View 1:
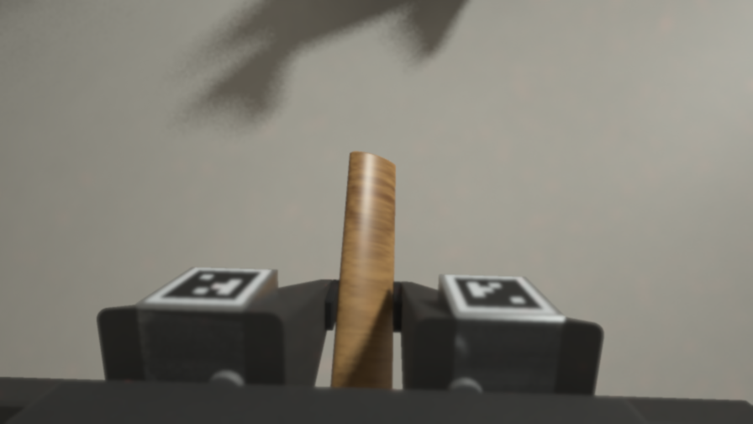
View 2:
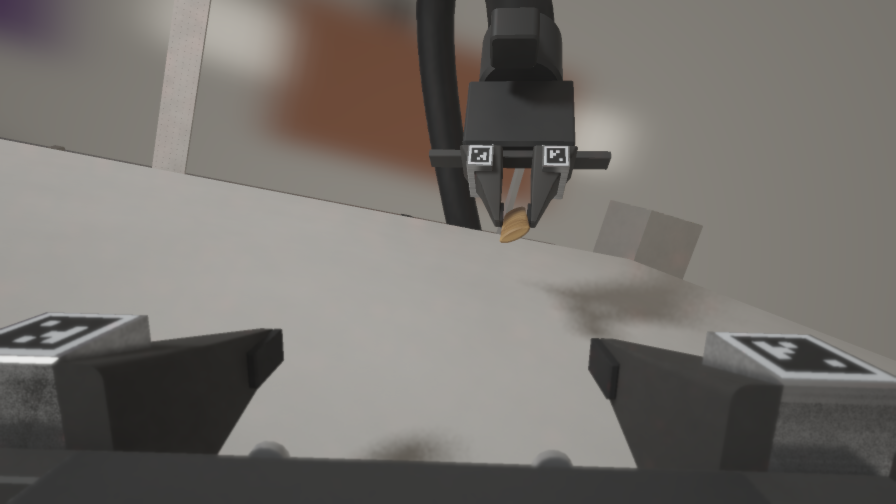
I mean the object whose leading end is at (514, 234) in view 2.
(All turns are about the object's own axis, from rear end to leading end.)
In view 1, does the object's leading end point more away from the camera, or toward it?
away
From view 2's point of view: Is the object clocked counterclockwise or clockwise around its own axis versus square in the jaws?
counterclockwise
